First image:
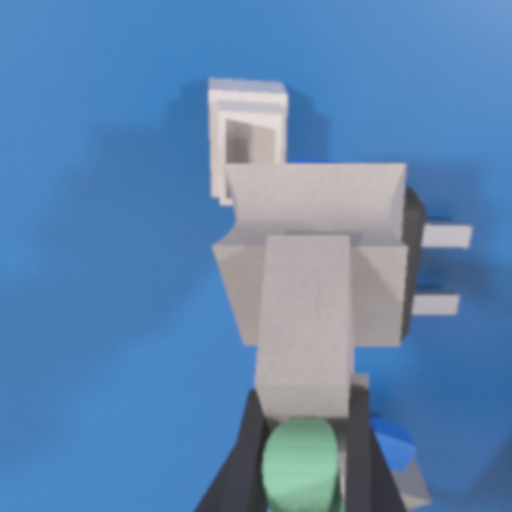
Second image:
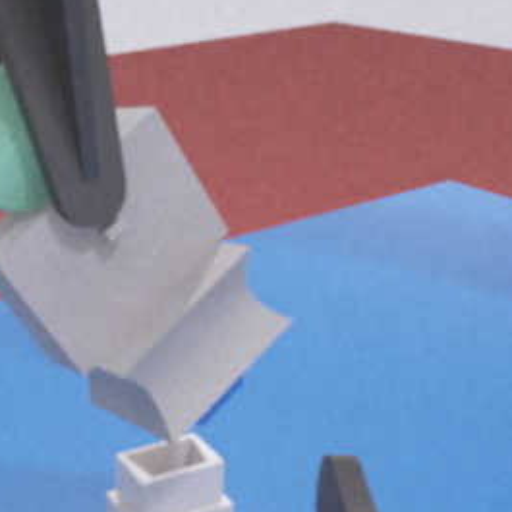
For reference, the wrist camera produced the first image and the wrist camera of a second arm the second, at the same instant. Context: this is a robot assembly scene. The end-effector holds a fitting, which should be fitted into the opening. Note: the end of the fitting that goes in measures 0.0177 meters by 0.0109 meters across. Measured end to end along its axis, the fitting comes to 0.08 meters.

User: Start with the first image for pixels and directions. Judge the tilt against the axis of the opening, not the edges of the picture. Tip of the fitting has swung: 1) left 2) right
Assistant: 2
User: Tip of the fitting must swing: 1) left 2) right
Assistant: 1
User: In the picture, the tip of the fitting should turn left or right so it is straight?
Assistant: left
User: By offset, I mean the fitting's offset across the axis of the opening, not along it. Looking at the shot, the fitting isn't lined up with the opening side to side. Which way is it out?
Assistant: Right
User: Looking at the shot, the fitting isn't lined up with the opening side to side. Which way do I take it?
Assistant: Left
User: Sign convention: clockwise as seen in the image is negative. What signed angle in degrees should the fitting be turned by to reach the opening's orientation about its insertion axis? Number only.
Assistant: -8
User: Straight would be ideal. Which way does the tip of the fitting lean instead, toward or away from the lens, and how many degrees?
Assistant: Toward the lens, 28°
